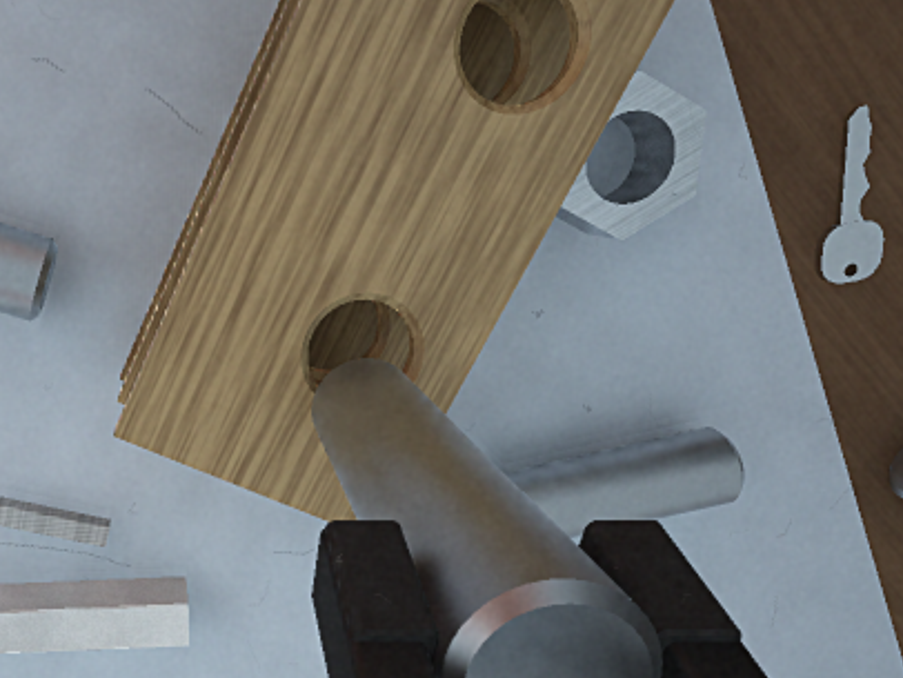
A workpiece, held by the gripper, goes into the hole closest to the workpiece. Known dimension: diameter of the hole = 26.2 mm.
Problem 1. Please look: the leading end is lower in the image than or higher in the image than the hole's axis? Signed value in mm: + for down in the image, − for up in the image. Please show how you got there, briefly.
Leading end at (362, 406), hole at (362, 354)
Gap along the axis ≈ 5.7 mm
Pushed straight in, it lands at (356, 400)
Its miss has a component of 45.7 px down in the image
Scale that way ≈ 3.97 px/mm
Offset = 45.7 / 3.97 = 11.5 mm
Answer: +11.5

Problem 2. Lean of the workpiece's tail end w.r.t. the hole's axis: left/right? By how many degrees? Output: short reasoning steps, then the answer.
Leading end at (362, 406)
50 mm back along its center line: (413, 479)
If it were straight, that would be at (426, 483)
The difference has a component of 13.7 px left
At about 5.37 px/mm, that's 13.7 / 5.37 = 2.6 mm
Its tail end leans asin(2.6 / 50) = 3° that way, so its leading end points right
Answer: left, 3°

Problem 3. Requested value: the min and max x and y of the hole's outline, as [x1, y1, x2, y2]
[309, 300, 416, 405]

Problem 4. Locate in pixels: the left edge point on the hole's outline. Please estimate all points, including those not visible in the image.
(309, 354)

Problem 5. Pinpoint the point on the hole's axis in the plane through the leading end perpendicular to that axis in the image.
(368, 359)
